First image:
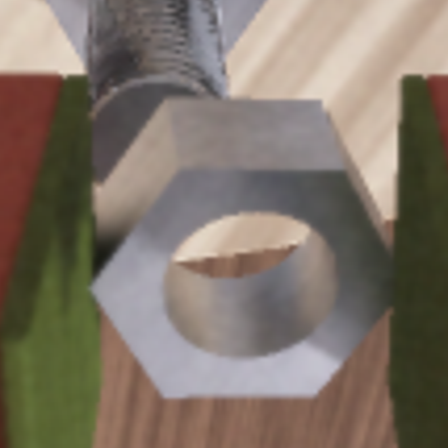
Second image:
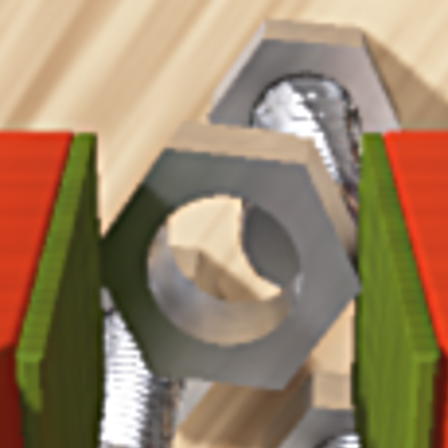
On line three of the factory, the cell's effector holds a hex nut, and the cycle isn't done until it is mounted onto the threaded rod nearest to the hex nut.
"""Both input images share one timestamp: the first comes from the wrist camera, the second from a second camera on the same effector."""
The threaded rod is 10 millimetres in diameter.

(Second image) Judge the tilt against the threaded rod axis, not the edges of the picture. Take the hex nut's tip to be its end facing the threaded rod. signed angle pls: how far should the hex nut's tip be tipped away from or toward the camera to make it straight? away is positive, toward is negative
-4°

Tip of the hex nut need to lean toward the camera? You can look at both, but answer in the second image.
Yes

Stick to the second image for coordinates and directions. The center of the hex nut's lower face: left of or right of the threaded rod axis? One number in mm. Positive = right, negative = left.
-4.6

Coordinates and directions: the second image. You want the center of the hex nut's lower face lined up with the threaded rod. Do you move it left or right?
Right

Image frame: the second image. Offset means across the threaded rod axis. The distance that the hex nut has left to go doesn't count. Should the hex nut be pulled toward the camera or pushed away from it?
pushed
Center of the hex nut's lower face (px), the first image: (233, 209)
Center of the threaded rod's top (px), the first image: (158, 147)
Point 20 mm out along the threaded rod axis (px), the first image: (162, 310)
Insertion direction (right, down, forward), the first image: [-0.07, -0.50, 0.86]
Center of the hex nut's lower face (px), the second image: (239, 235)
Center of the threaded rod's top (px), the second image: (302, 236)
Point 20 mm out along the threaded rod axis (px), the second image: (299, 349)
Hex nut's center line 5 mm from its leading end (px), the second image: (230, 256)
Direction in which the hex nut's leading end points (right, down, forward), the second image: [0.11, -0.33, 0.94]
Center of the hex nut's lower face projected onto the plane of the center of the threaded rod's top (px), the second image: (242, 211)
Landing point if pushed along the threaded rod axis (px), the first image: (229, 172)
